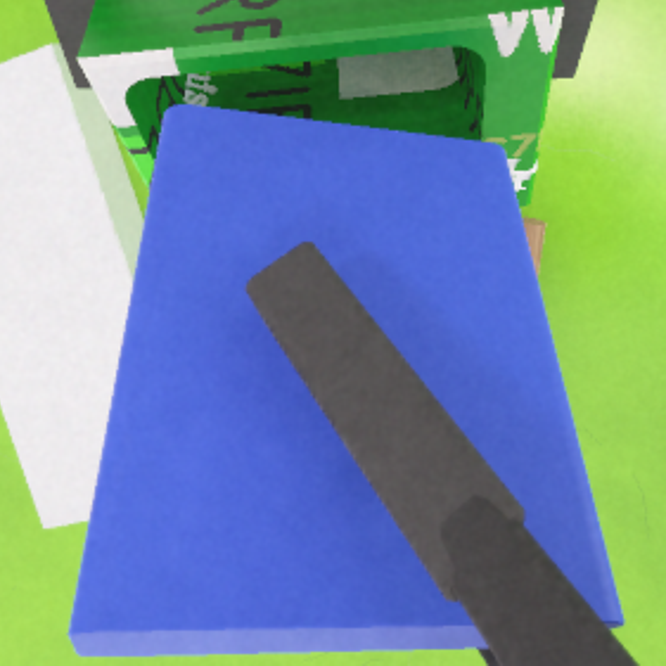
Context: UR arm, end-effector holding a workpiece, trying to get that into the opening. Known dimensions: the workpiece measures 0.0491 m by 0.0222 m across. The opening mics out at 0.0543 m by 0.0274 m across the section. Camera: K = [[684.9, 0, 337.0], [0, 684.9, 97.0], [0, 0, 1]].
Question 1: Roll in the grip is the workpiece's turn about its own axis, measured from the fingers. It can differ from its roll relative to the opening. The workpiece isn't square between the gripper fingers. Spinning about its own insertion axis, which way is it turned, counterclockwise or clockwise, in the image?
clockwise
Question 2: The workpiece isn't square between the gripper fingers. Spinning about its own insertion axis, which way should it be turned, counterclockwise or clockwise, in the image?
counterclockwise
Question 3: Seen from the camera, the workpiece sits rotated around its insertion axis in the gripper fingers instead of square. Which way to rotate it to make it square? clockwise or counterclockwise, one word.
counterclockwise
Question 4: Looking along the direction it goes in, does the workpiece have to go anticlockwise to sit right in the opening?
Yes
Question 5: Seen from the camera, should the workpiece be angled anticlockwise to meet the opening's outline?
Yes
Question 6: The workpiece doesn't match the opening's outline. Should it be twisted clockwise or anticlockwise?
anticlockwise
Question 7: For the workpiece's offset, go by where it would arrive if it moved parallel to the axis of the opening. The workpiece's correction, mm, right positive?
-2.6 mm
